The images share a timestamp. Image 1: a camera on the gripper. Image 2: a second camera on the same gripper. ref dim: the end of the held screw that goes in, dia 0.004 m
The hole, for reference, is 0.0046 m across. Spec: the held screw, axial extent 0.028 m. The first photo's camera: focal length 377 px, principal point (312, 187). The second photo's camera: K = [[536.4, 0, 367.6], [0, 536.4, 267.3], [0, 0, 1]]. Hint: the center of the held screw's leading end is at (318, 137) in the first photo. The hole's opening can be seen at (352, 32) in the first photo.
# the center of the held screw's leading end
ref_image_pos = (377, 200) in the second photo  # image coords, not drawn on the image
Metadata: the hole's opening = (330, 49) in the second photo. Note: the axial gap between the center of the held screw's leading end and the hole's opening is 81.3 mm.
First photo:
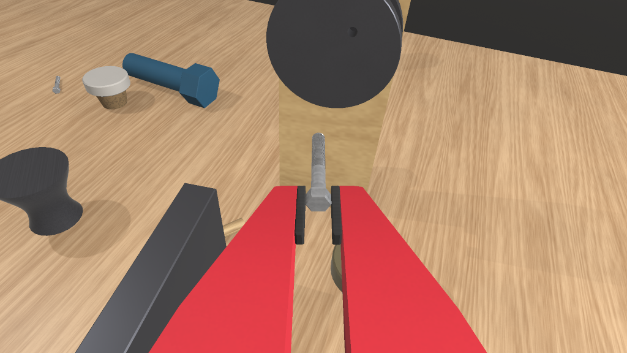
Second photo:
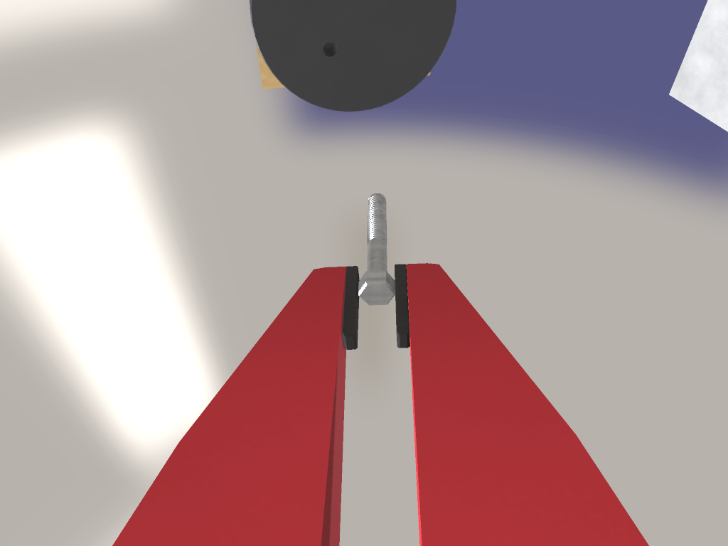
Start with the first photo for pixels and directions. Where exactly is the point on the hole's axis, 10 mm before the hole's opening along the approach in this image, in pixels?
(349, 41)
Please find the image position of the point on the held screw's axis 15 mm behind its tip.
(318, 170)
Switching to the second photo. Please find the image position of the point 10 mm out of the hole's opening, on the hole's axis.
(333, 62)
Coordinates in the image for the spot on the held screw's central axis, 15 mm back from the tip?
(377, 246)
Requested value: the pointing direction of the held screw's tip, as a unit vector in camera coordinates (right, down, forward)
[0.01, -0.70, 0.71]
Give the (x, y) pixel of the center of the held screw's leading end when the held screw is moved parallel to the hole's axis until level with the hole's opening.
(330, 49)
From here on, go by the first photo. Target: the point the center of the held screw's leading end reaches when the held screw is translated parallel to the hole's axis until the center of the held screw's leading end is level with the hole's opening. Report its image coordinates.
(351, 31)
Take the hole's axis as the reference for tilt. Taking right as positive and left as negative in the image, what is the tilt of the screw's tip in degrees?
-10°
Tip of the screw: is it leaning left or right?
Left.
